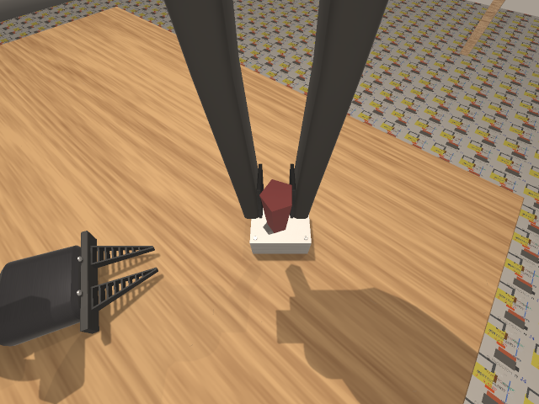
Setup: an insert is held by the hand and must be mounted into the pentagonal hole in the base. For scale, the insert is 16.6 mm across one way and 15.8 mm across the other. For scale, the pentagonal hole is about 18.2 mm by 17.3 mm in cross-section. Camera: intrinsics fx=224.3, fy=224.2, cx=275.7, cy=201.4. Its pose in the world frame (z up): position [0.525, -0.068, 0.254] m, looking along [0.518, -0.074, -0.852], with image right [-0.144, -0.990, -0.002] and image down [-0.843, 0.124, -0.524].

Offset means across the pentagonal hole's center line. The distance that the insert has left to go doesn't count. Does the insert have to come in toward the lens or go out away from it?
out

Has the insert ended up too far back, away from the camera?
No

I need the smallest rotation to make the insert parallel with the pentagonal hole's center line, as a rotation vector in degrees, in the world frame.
[3, 17, 0]

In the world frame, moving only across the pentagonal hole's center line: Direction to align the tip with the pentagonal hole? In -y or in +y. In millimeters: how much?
3 mm +y

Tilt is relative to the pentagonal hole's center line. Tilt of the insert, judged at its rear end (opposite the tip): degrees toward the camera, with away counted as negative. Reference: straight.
17°

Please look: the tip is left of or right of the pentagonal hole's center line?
Right

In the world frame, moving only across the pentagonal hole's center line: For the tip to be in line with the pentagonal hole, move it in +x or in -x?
+x

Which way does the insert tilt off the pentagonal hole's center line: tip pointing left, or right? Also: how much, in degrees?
1 deg right

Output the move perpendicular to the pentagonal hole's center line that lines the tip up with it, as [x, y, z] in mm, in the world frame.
[18.3, 3.5, 0.0]
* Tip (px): [277, 223]
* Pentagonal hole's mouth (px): [271, 227]
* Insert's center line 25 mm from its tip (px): [277, 218]
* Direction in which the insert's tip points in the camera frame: [0.01, 0.25, 0.97]
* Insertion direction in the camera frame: [0.00, 0.52, 0.85]

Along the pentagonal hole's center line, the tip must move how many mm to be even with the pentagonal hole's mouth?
Hard to tell at this size: about 34 to 60 mm. A closer look would settle it.
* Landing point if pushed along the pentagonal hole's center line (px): [277, 242]
